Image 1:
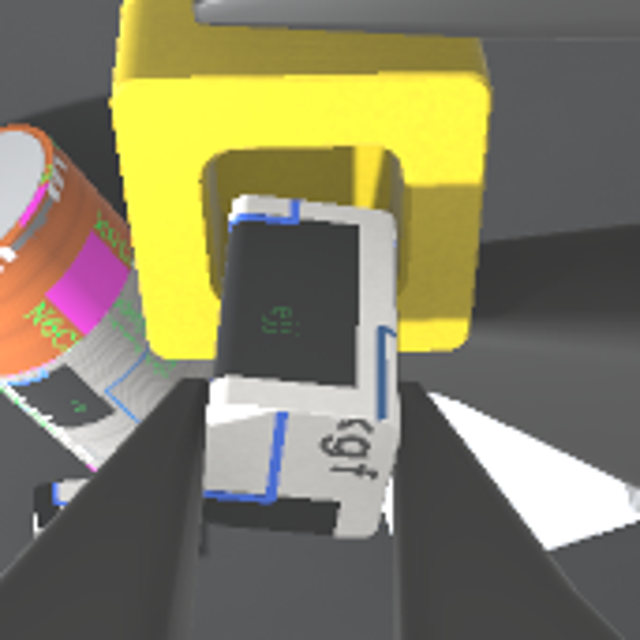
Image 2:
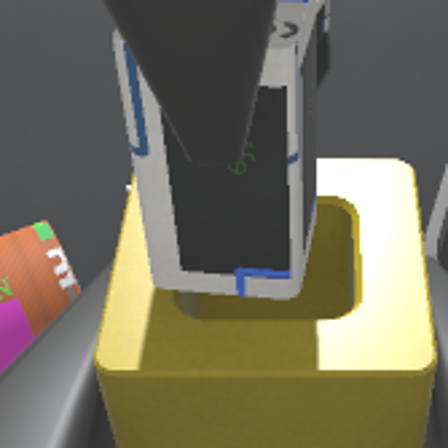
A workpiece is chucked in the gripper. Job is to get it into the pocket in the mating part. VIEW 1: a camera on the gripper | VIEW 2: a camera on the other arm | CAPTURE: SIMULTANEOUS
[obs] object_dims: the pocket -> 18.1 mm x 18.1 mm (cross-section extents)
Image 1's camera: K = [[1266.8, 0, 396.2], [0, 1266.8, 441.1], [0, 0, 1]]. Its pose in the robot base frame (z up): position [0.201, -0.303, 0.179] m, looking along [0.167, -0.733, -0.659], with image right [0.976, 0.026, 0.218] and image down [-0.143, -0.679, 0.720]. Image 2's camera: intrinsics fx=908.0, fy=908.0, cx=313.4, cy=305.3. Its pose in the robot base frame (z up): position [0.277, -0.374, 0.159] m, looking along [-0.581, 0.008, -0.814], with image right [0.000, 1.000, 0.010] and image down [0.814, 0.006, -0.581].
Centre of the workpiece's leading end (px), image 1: [307, 265]
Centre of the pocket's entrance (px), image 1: [308, 232]
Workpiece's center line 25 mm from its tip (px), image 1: [298, 458]
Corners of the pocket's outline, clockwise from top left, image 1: [204, 154], [405, 149], [399, 300], [219, 306]
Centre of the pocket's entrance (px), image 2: [270, 253]
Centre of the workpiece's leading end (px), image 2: [237, 247]
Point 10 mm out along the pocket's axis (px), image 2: [266, 179]
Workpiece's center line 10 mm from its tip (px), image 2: [231, 168]
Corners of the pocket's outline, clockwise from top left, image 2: [193, 198], [352, 198], [357, 314], [176, 314]
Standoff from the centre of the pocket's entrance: 0.7 mm
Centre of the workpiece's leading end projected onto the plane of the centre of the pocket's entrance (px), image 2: [237, 252]
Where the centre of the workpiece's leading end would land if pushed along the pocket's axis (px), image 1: [307, 260]

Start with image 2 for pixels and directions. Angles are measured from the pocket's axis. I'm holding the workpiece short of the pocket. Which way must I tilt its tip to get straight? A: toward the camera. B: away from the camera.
B

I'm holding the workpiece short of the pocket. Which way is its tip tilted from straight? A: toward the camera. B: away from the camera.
A

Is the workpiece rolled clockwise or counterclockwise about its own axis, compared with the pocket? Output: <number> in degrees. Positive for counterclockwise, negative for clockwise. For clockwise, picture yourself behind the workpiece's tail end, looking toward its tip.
-7

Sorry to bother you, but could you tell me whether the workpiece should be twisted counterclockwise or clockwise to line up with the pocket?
Counterclockwise

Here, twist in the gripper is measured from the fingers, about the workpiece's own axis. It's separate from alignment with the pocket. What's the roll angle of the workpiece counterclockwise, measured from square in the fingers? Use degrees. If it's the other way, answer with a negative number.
-7

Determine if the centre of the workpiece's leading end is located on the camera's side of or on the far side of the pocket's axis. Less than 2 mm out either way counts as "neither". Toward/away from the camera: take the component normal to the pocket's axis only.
neither

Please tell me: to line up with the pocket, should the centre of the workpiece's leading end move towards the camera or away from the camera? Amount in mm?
Towards, 0.5 mm

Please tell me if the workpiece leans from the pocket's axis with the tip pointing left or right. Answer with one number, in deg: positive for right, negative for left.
0

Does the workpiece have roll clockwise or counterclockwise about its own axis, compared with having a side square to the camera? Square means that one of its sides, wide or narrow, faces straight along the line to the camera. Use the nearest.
Clockwise

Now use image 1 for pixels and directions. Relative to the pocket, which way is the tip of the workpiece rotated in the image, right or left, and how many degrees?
Right, 4 degrees

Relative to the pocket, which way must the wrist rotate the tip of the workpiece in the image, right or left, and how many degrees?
Left, 4 degrees

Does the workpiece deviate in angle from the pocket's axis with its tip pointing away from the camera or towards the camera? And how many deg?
0°

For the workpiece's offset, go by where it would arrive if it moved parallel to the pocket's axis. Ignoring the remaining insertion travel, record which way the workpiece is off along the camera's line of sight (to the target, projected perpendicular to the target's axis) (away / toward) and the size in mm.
Away, 3.5 mm
